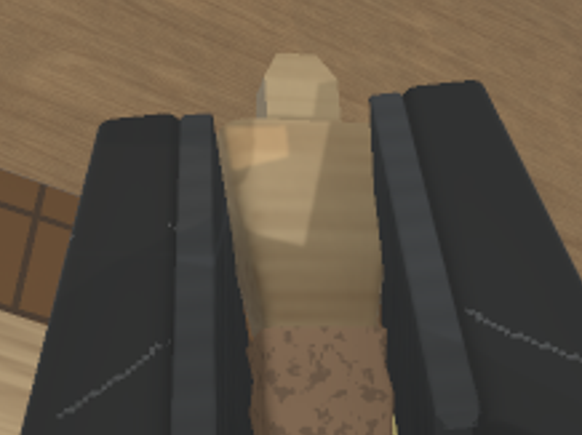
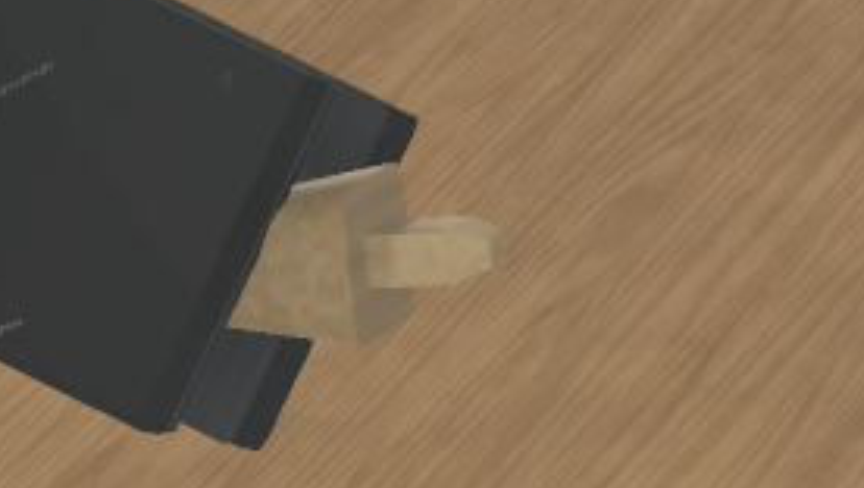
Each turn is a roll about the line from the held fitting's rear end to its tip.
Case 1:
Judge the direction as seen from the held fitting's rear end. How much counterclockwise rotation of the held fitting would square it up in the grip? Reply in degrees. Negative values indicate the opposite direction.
16
